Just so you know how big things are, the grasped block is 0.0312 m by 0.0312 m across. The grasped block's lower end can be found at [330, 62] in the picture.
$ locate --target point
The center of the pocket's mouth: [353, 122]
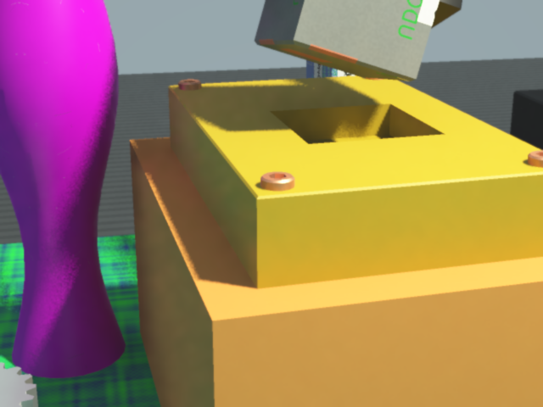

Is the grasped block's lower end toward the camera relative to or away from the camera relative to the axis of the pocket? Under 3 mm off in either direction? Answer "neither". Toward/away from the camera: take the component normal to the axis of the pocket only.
neither

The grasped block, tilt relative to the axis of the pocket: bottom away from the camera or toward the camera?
toward

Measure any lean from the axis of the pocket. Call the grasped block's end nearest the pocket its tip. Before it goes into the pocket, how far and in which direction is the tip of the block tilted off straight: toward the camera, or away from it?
15° toward the camera

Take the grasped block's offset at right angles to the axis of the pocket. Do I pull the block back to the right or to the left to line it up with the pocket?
right

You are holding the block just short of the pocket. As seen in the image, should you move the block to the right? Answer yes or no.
Yes

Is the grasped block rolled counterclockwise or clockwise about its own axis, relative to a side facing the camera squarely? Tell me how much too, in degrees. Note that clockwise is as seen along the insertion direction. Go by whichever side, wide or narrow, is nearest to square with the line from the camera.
counterclockwise, 20 deg

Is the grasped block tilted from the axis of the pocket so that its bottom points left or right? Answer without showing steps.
left
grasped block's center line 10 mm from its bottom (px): [342, 21]
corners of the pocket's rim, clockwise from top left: [269, 111], [390, 103], [445, 134], [308, 144]
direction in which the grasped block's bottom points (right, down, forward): [-0.27, 0.96, 0.08]
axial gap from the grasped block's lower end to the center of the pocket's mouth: 14.6 mm
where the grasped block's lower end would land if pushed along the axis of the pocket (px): [329, 121]
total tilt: 21 deg
